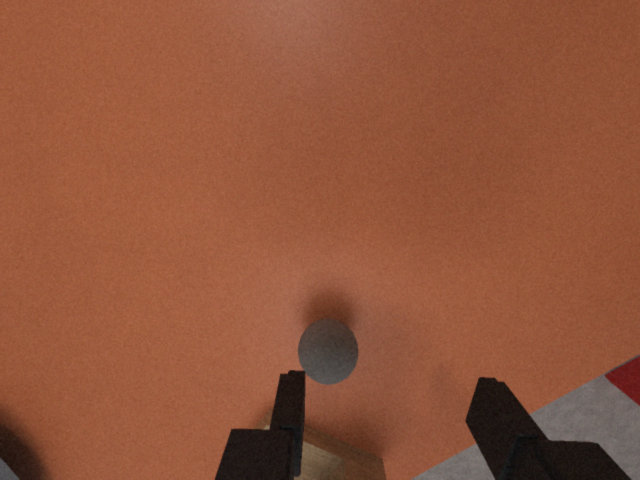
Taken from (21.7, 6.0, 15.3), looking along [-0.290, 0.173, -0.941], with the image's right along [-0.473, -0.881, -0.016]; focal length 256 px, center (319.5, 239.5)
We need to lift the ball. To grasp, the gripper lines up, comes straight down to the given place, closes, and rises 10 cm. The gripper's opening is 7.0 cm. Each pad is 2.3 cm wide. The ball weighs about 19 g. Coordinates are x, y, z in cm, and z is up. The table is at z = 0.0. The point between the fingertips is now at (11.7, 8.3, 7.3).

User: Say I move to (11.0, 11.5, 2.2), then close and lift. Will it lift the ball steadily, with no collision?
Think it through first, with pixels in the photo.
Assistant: Open fingertips: (271, 347) and (381, 351)
Their height above the table: 2.2 cm
Way in: clear.
The fingers overlap it by 1.7 cm from their tips.
Width at the pads: 3.8 cm
Once gripped, the pads press on it about 10° from head-on.
Weight: about 19 g
Center of mass: (328, 349), 0.3 cm horizontally from the middle of where it's gripped
The pads can hold that.
Answer: Yes
